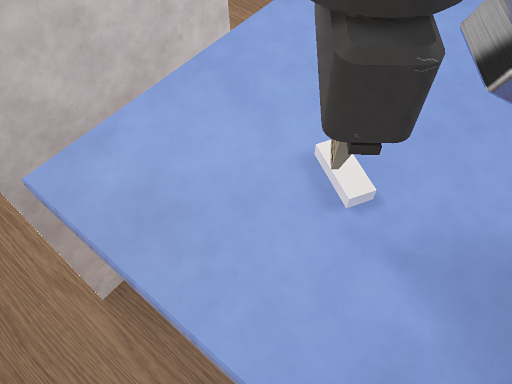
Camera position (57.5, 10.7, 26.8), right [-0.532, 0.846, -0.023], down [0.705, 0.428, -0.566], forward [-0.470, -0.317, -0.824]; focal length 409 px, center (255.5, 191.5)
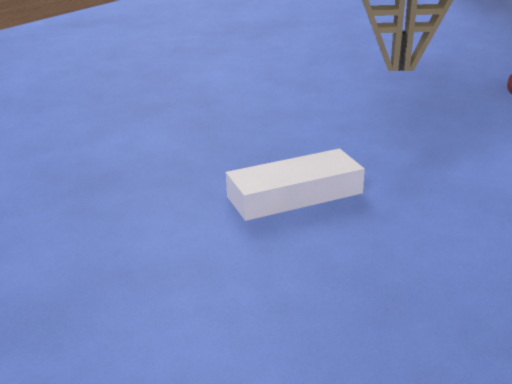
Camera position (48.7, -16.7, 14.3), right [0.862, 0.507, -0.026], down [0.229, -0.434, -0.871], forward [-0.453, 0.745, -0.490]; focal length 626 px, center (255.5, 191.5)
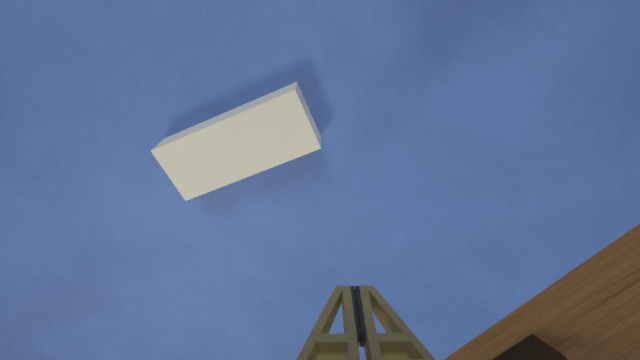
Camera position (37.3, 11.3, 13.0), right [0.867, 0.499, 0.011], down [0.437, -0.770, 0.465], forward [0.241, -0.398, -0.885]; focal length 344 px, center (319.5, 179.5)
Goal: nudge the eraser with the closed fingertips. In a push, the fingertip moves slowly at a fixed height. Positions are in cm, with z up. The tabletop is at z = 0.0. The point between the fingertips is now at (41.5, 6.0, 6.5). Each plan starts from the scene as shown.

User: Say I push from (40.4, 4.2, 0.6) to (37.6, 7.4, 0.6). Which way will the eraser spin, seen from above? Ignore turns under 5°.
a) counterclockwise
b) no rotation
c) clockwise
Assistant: a

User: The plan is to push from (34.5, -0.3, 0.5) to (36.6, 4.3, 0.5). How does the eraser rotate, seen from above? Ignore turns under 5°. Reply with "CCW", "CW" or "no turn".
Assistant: no turn

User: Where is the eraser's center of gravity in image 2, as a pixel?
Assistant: (294, 182)

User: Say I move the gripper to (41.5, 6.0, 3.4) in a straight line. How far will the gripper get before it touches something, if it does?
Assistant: All the way

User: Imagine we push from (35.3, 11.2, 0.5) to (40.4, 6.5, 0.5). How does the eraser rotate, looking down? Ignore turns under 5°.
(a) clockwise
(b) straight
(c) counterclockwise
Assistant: a

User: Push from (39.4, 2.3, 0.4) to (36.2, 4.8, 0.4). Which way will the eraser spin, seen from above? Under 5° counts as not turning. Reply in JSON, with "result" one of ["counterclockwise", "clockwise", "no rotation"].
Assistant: {"result": "clockwise"}

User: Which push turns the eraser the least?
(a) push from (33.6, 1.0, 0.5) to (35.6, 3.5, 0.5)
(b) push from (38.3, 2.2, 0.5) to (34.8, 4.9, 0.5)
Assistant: (a)

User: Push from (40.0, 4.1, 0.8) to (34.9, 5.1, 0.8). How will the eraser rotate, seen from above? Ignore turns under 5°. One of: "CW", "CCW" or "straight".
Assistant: CW

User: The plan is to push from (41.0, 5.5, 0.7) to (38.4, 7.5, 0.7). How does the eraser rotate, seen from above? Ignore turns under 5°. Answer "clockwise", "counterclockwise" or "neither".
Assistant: counterclockwise

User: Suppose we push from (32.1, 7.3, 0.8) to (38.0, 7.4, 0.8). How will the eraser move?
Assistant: It slides, and turns clockwise by about 20° (seen from above).

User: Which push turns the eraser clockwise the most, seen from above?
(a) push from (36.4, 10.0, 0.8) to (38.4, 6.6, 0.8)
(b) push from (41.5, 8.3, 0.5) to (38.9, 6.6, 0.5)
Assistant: (a)
